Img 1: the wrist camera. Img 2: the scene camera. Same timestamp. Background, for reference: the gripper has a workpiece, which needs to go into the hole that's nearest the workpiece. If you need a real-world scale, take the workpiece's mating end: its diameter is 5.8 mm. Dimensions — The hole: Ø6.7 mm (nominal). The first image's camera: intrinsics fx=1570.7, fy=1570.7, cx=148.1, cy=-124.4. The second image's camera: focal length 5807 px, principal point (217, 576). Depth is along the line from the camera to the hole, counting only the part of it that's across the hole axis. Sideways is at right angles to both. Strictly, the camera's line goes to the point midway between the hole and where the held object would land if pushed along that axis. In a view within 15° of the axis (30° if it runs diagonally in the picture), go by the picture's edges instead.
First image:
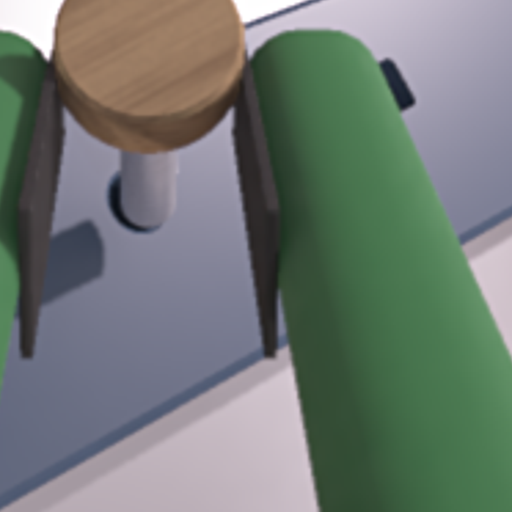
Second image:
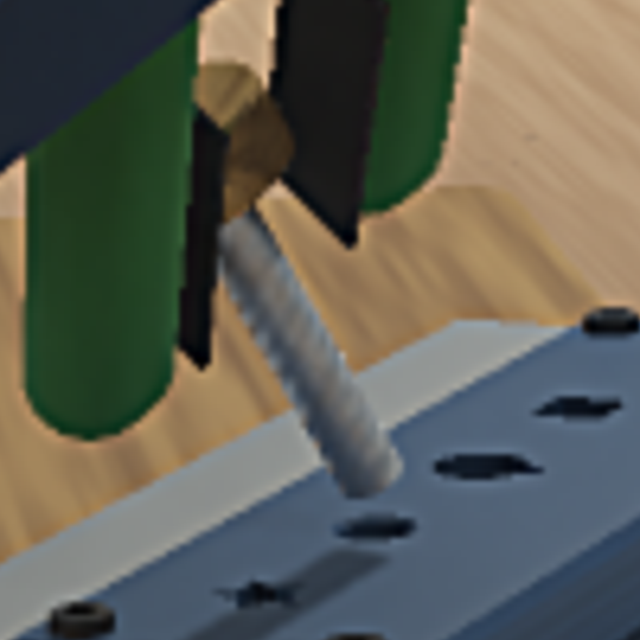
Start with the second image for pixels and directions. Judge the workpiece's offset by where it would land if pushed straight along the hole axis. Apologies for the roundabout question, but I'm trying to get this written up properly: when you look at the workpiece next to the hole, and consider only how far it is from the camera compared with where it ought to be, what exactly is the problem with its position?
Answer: It's too close to the camera
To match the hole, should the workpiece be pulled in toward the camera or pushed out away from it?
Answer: Pushed out
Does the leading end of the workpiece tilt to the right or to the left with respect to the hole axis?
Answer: right
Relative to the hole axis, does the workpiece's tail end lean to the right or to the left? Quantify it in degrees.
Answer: 24° left
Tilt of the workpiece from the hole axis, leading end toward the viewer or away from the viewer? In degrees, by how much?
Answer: 16° away
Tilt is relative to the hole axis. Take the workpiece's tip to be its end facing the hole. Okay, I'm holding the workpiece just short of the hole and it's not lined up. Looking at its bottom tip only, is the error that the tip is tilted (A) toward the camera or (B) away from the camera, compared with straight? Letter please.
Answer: B
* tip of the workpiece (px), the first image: (148, 201)
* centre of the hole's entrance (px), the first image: (136, 200)
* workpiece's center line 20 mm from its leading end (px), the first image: (148, 123)
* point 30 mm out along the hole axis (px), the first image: (284, 97)
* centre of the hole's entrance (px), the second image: (374, 528)
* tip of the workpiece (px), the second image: (372, 478)
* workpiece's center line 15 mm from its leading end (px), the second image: (295, 343)
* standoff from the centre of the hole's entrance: 5.2 mm
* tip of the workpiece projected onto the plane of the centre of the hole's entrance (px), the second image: (374, 536)
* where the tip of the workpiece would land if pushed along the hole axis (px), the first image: (125, 217)
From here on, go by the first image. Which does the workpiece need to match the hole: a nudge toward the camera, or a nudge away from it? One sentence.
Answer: It needs a nudge away from the camera.
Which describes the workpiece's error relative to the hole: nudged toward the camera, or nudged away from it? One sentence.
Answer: It's nudged toward the camera.
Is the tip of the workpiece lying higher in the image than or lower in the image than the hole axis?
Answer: lower
